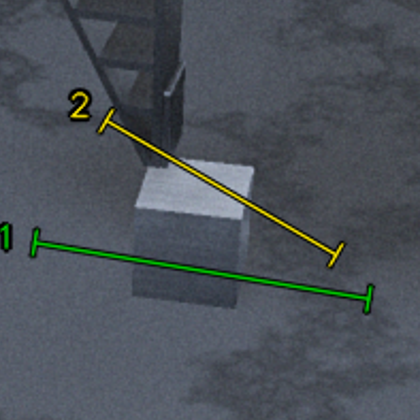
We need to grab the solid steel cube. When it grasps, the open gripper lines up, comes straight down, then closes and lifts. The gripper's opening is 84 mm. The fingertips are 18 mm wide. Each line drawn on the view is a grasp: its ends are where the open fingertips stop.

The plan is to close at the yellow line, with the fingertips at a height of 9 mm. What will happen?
A finger catches its edge, and pushes it aside.
